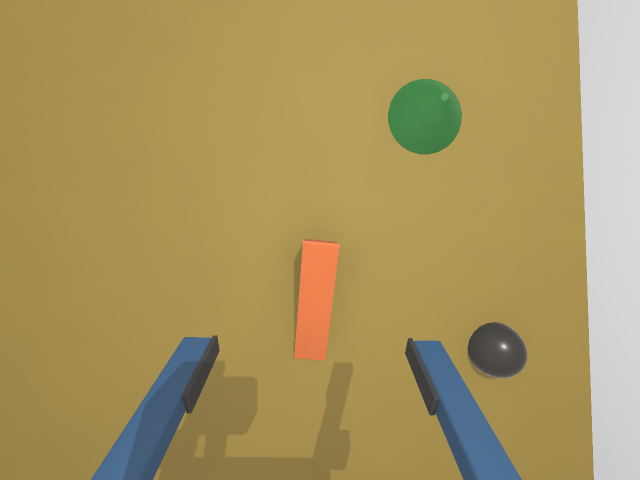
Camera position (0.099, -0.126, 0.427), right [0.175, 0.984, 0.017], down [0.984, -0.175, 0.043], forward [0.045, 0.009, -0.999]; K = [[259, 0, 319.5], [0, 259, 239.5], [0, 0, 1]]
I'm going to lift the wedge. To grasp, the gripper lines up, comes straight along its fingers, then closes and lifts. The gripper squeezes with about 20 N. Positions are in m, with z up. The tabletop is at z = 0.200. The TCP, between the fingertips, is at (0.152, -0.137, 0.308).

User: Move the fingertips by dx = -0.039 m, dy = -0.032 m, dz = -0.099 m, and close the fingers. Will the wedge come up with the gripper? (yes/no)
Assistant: no

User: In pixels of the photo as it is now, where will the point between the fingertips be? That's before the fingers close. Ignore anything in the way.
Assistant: (268, 253)

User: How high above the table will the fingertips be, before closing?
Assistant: 0.009 m
